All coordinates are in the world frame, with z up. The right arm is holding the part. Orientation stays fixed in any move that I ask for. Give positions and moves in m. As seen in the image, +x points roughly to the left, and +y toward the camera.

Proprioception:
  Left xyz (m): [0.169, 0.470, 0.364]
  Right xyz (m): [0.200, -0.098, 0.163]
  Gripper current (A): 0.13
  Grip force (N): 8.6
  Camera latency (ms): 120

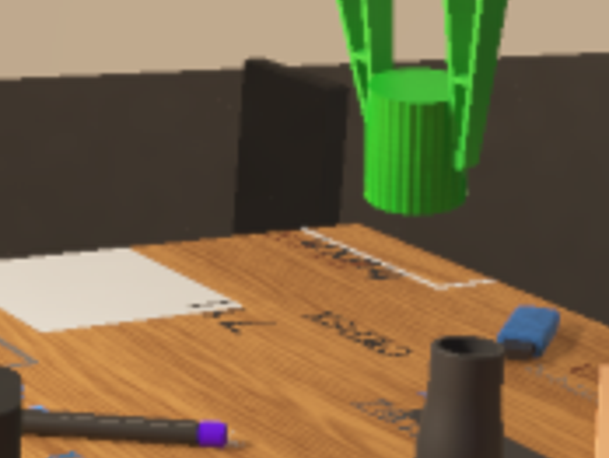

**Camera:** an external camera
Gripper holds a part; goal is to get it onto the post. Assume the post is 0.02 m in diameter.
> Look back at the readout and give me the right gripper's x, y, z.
[0.200, -0.098, 0.163]
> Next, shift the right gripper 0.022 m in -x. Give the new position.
[0.178, -0.098, 0.163]
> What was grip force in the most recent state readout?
8.6 N
